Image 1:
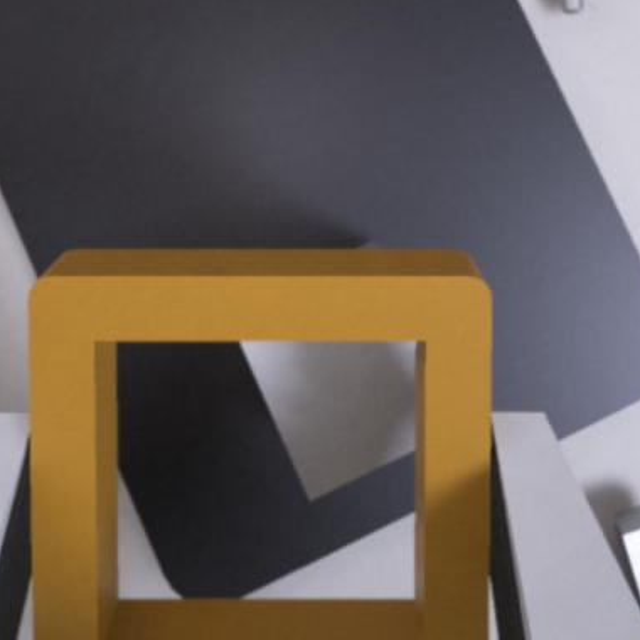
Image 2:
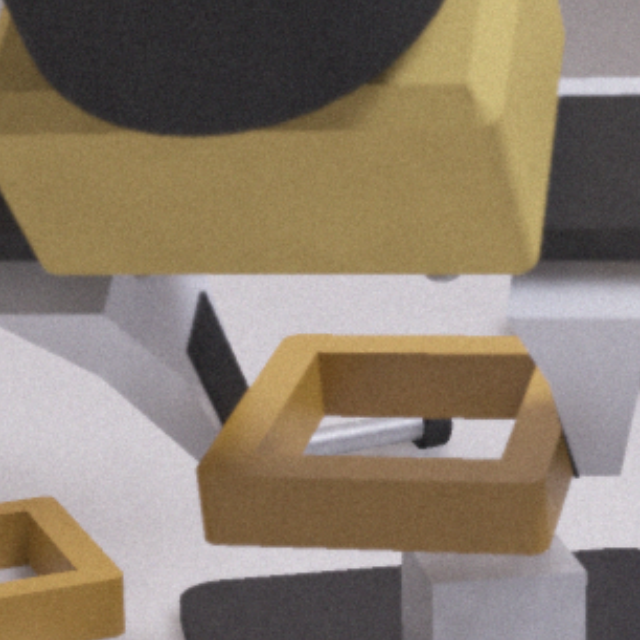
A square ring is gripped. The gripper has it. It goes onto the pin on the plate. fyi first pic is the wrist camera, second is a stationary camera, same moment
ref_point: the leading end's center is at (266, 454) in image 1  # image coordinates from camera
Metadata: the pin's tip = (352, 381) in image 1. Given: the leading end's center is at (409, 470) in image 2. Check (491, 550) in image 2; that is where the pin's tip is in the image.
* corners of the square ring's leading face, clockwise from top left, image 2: (293, 397), (597, 401), (548, 557), (200, 546)
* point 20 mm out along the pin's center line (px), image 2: (490, 411)
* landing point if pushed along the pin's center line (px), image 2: (410, 556)
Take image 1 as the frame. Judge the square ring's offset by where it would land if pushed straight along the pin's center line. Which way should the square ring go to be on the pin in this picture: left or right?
right
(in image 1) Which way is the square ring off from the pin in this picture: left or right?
left
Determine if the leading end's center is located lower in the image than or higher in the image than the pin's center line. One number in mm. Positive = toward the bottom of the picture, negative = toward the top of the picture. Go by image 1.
5
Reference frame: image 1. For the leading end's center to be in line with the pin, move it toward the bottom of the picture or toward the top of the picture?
up
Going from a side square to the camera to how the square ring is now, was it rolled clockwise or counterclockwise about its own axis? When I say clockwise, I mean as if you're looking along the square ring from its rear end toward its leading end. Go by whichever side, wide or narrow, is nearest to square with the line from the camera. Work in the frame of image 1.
counterclockwise
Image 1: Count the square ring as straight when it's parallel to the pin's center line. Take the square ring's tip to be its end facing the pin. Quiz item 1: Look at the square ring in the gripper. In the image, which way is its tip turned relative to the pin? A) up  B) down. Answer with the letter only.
A
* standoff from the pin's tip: 12 mm
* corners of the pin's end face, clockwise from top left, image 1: (238, 338), (394, 264), (467, 424), (309, 501)
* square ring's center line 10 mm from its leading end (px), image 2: (403, 403)
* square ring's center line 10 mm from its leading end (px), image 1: (260, 501)
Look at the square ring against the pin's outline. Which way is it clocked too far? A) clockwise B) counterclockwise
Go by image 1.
A
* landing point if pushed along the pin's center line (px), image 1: (267, 421)
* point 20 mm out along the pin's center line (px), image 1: (367, 428)
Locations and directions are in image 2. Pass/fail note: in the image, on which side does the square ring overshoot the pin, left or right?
Left
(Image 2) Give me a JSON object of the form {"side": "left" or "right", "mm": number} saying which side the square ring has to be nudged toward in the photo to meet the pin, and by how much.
{"side": "right", "mm": 11}
